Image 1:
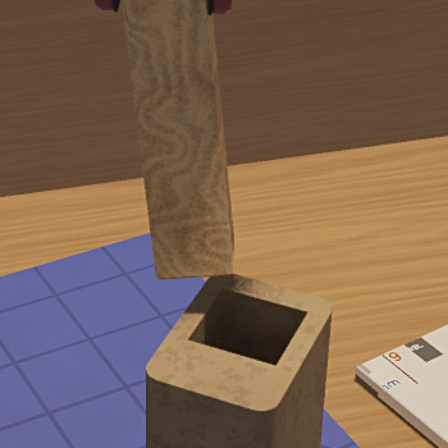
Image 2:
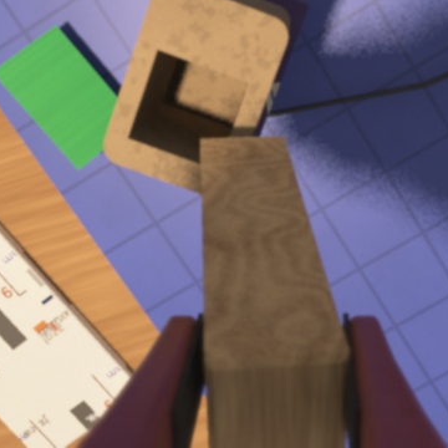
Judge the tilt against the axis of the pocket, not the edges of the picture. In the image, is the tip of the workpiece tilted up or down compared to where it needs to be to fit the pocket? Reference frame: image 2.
up
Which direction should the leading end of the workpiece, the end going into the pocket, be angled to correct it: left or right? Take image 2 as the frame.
right
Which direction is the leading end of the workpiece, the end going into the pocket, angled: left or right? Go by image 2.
left
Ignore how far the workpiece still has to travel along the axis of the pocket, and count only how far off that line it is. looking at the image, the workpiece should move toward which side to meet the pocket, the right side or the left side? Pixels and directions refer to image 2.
the left side
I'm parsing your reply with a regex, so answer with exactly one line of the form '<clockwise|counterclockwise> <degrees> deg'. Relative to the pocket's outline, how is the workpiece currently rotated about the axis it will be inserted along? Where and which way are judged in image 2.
counterclockwise 21 deg
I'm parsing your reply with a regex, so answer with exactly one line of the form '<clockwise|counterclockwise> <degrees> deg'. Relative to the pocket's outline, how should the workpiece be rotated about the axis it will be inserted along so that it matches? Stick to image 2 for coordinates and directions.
clockwise 21 deg
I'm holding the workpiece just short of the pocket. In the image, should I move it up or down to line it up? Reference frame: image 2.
up
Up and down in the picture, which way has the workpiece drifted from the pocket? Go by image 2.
Down
